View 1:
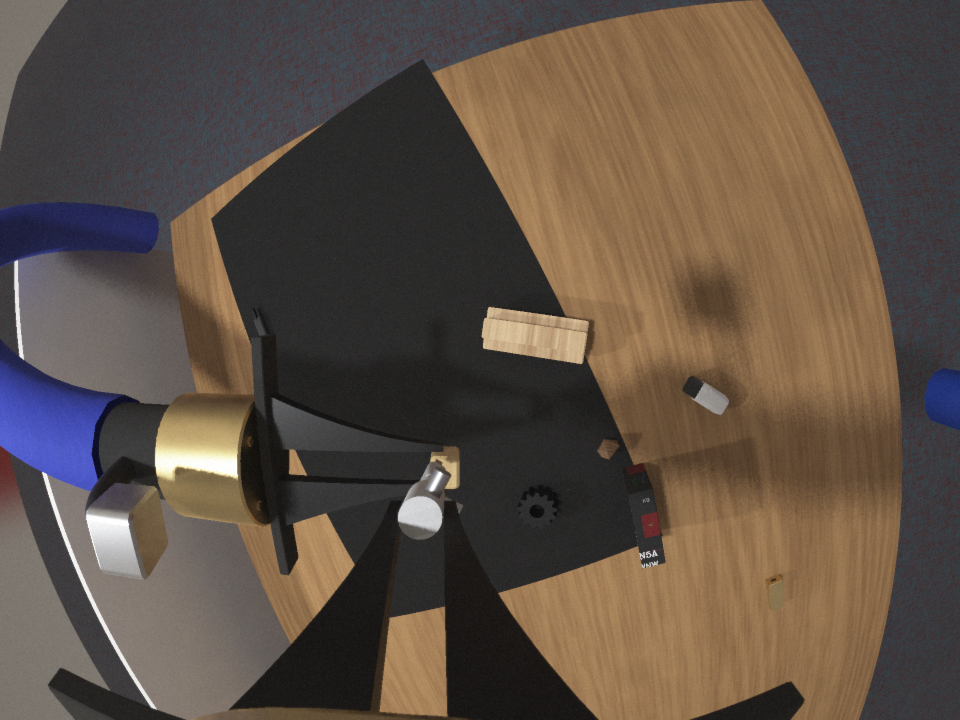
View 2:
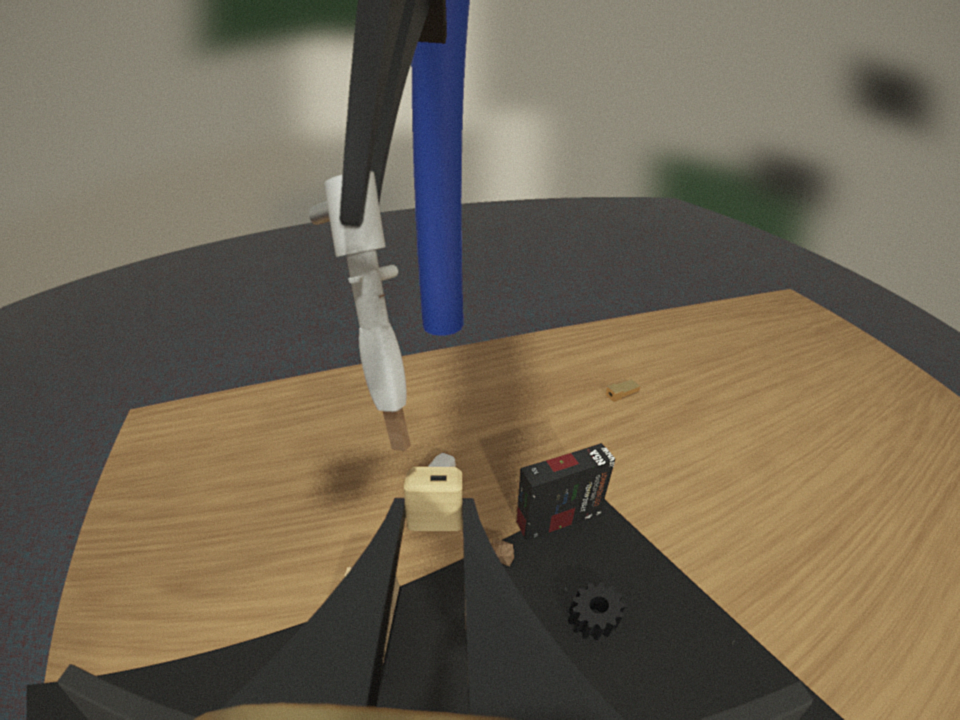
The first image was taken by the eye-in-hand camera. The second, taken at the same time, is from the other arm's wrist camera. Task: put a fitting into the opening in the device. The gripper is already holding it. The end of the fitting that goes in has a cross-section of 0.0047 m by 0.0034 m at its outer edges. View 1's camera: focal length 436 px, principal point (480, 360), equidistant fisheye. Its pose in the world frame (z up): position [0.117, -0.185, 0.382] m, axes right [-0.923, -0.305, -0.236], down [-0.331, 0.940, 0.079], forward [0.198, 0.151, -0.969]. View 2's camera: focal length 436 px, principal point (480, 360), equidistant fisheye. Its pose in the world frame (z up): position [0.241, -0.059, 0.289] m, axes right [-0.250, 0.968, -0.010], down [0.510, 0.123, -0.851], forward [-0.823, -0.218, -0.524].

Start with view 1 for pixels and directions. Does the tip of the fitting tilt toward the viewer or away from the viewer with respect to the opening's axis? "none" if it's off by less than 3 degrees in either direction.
away

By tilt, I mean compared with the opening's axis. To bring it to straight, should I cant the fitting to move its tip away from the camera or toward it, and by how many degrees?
Tip toward the camera, 9°
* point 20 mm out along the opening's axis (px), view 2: (437, 417)

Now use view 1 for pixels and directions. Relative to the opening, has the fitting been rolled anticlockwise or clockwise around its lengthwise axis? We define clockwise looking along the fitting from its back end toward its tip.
clockwise

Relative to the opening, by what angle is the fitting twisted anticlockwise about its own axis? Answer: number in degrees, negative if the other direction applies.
-27
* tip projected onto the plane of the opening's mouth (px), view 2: (403, 480)
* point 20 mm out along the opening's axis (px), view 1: (440, 493)
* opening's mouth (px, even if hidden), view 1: (441, 476)

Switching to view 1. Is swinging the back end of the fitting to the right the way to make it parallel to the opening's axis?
yes

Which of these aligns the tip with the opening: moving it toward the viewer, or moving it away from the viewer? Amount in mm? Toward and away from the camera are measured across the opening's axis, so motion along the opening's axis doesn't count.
away, 10 mm

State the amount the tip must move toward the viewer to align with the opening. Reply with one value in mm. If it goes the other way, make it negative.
-10
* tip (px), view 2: (401, 447)
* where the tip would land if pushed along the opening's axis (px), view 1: (437, 456)
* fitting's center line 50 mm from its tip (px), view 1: (427, 494)
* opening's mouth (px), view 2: (438, 478)
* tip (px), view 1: (437, 464)

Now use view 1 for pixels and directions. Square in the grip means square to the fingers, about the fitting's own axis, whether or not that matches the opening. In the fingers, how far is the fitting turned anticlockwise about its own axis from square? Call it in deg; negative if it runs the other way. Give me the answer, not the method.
-27

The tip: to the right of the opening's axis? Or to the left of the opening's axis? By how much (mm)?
left, 3 mm

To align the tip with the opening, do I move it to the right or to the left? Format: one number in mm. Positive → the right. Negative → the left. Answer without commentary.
3
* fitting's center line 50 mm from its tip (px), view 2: (365, 276)
